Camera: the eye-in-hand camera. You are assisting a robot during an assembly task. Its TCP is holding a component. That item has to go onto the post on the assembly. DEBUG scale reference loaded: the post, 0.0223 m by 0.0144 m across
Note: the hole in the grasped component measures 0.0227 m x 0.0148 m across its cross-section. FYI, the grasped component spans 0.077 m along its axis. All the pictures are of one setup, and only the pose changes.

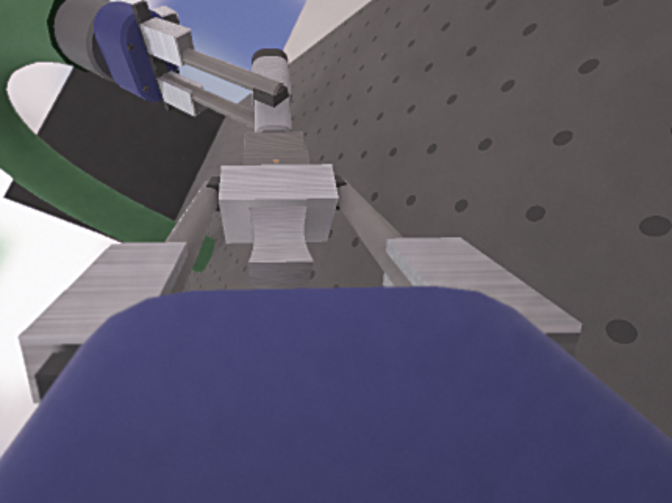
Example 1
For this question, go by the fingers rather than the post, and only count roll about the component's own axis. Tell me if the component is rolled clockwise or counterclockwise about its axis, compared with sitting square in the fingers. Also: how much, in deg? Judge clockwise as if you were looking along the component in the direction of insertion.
0°
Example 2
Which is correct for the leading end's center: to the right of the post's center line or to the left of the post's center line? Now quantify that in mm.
0.0 mm
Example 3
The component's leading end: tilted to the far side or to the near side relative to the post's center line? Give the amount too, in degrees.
0°
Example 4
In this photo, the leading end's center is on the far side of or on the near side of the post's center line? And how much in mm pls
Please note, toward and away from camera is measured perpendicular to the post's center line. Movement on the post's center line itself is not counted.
0.0 mm
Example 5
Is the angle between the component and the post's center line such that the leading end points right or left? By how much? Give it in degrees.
0°
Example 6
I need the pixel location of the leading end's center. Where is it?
(274, 148)
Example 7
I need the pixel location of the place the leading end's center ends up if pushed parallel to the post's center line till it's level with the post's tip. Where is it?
(273, 137)

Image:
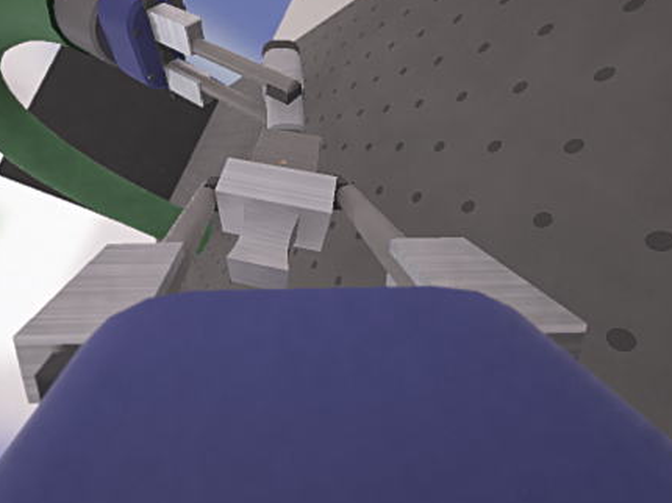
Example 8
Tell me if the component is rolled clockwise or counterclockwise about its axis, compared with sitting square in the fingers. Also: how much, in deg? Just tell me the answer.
0°
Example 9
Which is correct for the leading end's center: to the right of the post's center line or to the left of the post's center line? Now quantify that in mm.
Right, 1.8 mm
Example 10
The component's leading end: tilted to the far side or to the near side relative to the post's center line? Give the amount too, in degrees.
Far side, 2°
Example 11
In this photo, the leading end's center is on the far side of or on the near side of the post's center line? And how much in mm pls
Near side, 0.3 mm
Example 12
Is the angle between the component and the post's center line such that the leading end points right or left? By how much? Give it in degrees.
Right, 14°
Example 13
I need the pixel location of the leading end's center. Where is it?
(290, 147)
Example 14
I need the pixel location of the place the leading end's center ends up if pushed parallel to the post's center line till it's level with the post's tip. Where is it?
(289, 134)
